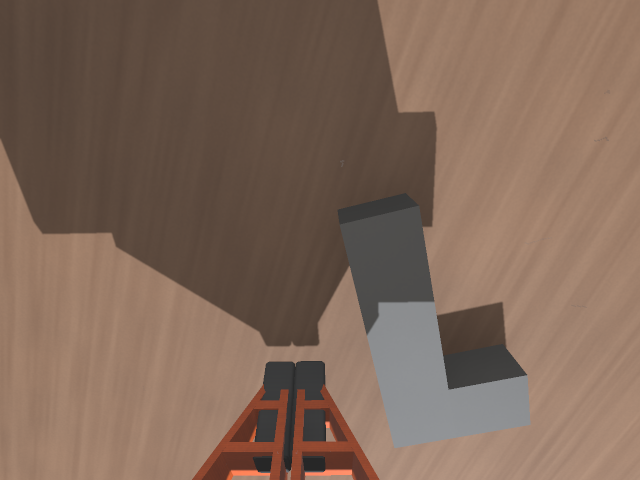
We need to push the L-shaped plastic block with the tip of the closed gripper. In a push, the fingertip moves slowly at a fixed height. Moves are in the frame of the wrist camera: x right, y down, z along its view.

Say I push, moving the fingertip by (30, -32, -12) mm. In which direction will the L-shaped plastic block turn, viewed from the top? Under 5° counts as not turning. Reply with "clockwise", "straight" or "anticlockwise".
clockwise

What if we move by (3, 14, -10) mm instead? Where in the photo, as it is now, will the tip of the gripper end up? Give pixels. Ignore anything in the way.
(304, 429)

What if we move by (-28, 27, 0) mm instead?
(212, 451)
